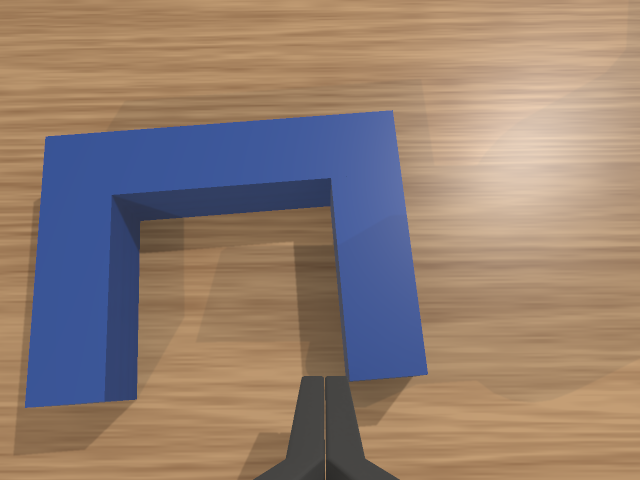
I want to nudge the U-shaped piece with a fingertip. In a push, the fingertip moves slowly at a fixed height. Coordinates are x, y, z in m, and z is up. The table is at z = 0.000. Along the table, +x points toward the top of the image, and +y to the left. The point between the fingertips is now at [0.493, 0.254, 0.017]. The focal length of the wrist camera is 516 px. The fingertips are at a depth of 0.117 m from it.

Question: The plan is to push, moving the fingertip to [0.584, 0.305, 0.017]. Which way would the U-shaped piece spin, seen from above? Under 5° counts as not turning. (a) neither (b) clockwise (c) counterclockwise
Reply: a
